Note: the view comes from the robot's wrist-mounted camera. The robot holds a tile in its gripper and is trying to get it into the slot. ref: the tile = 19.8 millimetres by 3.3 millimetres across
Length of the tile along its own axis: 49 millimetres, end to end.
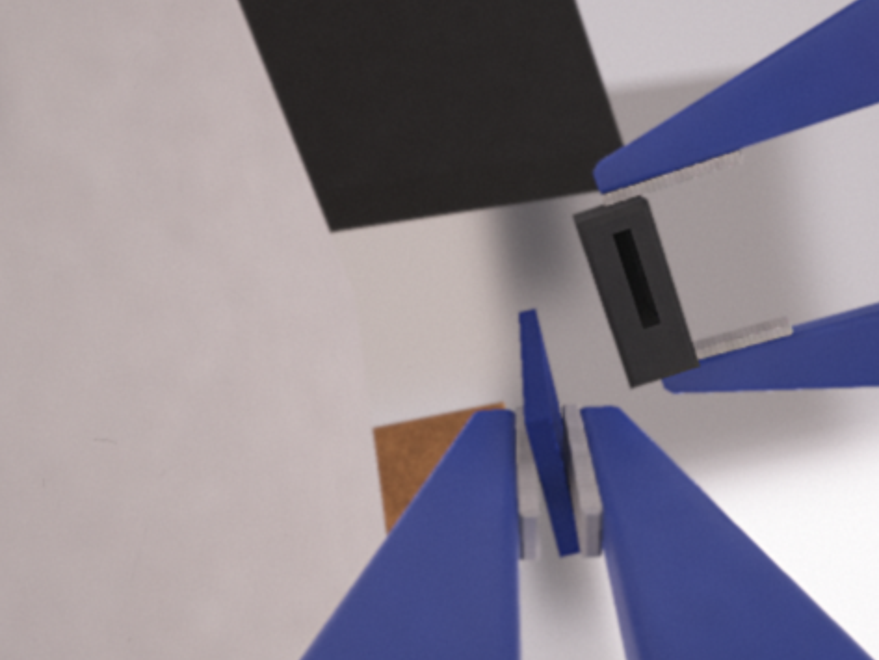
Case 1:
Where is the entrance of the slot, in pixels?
(636, 279)
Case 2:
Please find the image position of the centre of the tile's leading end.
(539, 358)
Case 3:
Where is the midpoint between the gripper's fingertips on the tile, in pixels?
(547, 423)
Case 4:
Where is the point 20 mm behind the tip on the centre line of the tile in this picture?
(544, 399)
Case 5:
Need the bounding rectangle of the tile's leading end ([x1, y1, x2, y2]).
[518, 307, 559, 406]
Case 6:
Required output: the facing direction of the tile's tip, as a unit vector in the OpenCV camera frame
[-0.06, -0.27, 0.96]
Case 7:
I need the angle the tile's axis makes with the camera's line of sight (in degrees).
20°
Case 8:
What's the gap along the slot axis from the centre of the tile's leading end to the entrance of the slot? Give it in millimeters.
Can't tell exactly from nearly end-on: roughly 0 to 15 mm. A look from the side would settle it.
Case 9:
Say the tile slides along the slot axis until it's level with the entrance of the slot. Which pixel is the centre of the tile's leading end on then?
(539, 347)
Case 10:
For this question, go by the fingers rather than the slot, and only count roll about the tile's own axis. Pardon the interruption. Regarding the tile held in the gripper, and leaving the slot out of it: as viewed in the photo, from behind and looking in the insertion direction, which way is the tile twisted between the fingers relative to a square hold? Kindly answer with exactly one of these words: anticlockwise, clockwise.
anticlockwise
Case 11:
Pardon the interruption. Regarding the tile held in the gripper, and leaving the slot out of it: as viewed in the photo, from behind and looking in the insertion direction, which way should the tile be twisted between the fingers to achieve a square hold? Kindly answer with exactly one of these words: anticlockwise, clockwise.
clockwise
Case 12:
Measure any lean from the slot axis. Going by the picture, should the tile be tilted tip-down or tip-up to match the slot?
tip-down
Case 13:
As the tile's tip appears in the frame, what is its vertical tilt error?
Tip tilted up
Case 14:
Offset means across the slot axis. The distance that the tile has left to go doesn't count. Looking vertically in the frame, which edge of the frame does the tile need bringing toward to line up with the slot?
The top edge
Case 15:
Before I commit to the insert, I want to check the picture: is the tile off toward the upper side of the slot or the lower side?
It's off toward the lower side in the picture.
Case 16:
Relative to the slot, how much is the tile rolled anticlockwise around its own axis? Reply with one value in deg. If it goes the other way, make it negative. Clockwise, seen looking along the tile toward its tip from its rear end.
-6
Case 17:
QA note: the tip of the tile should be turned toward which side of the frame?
Right
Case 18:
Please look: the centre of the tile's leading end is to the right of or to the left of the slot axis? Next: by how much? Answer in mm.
left, 19 mm
